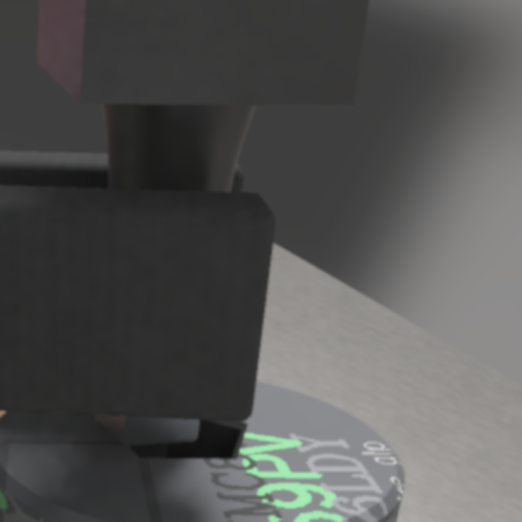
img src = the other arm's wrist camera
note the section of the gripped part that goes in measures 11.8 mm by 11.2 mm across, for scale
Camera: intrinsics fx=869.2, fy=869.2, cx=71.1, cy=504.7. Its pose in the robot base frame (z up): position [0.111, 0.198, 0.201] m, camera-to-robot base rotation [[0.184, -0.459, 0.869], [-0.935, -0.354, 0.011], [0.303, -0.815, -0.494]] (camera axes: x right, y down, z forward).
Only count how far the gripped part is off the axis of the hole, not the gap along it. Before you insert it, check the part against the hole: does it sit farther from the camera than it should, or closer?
Closer
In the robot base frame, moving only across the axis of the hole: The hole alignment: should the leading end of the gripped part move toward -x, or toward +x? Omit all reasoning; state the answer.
+x
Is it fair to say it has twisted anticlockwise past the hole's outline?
Yes
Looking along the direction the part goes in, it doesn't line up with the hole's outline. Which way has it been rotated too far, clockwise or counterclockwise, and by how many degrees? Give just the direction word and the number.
counterclockwise 8.4
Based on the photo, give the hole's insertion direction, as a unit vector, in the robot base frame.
[0.00, -0.28, -0.96]
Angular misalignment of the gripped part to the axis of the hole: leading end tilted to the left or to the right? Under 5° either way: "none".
none
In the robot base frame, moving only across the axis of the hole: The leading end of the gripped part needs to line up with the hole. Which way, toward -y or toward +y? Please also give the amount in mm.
-y, 3 mm
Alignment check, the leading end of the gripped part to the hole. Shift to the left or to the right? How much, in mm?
right, 3 mm
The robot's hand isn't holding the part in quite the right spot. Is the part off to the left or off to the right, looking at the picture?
It's off to the left.
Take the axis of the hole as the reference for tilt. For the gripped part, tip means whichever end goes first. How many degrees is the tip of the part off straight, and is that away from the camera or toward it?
5.2°, away from the camera
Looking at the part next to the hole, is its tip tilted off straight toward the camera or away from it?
Its tip is tilted off away from the camera.
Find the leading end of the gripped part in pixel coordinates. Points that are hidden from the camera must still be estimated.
x=147, y=420
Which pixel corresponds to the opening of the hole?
x=179, y=432
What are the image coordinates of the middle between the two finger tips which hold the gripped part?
x=242, y=272
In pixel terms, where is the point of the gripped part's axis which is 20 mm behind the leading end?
x=165, y=219
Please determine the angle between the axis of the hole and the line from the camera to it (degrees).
67.1°
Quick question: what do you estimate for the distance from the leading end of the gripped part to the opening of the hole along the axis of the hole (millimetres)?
2 mm
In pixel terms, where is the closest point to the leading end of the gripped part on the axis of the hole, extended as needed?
x=180, y=418
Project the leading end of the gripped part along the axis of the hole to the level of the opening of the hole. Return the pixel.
x=146, y=434
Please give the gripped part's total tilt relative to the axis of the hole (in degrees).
5.3°
